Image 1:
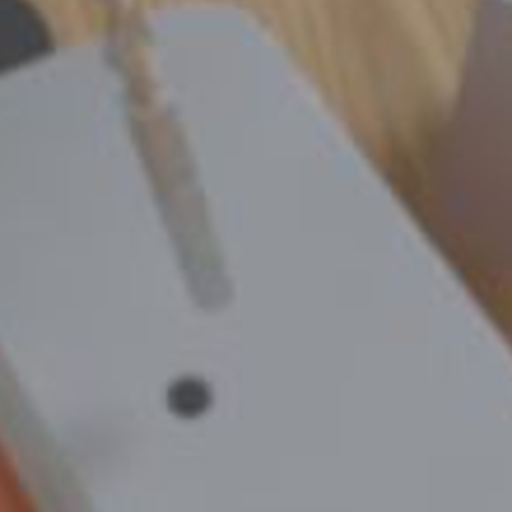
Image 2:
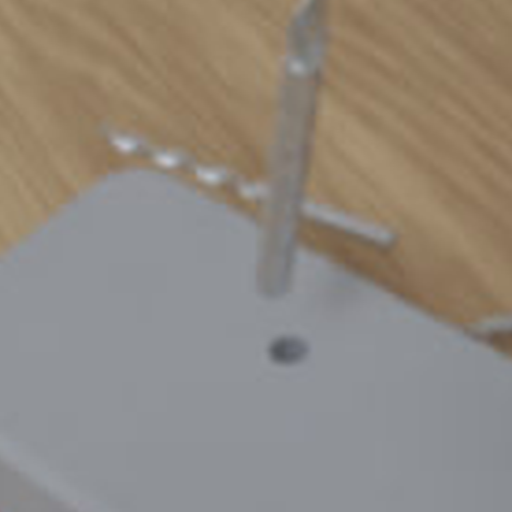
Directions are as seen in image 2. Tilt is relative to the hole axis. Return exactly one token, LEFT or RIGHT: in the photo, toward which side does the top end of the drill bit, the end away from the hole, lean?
RIGHT
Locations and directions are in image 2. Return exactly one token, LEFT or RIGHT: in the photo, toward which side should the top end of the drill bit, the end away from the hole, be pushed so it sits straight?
LEFT
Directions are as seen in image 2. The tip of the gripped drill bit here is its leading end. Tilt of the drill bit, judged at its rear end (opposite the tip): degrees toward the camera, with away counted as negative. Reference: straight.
-4°
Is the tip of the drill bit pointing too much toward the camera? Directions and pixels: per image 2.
Yes
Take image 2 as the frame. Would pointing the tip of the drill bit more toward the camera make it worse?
Yes
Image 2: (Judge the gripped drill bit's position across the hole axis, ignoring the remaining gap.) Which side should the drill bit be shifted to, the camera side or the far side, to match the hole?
The far side, 3 mm.
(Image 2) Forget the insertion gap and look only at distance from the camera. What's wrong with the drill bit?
Too close to the camera.
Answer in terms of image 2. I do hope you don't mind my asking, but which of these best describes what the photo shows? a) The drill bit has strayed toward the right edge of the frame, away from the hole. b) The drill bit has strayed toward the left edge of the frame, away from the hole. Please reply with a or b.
b
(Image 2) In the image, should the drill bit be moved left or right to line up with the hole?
Right
